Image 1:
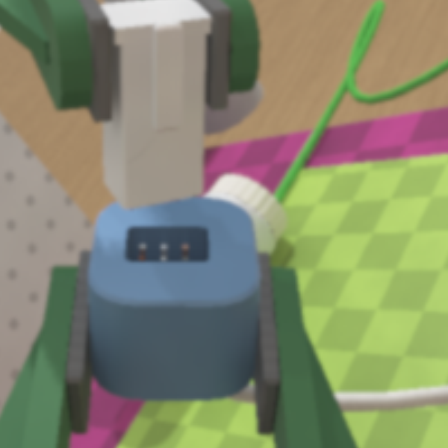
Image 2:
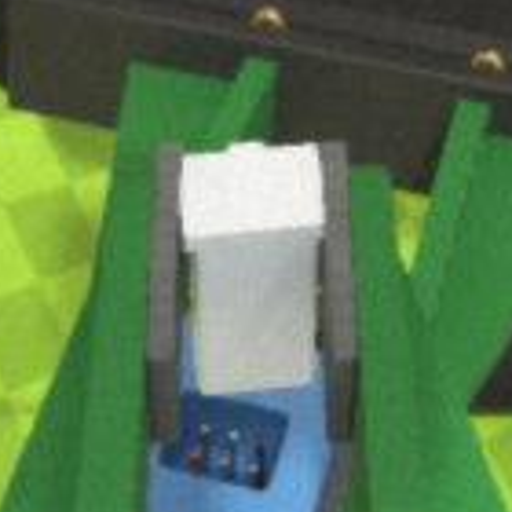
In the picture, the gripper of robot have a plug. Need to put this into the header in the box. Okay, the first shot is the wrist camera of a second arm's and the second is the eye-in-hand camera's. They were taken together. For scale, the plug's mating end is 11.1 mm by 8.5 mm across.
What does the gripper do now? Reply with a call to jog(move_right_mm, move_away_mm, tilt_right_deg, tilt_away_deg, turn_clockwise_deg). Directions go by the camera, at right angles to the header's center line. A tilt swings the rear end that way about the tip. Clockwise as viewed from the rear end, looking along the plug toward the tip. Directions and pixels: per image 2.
jog(-2.8, -2.6, 0, 0, 23)
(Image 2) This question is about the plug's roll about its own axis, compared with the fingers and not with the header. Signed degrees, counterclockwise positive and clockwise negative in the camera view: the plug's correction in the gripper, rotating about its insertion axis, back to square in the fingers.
-7°
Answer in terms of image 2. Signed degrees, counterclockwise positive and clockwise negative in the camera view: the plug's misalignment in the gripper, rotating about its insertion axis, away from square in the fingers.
7°
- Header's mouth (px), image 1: (167, 243)
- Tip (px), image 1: (152, 188)
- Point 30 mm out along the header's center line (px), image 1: (169, 40)
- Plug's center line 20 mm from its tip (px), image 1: (152, 45)
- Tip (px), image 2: (252, 353)
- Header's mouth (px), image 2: (224, 439)
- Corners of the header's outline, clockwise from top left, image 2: (183, 387), (292, 413), (268, 493), (154, 464)
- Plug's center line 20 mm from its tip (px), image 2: (251, 221)
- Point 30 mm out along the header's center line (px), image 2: (220, 250)
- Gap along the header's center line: 10.6 mm
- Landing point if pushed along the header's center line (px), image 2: (252, 415)
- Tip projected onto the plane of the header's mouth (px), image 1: (152, 256)
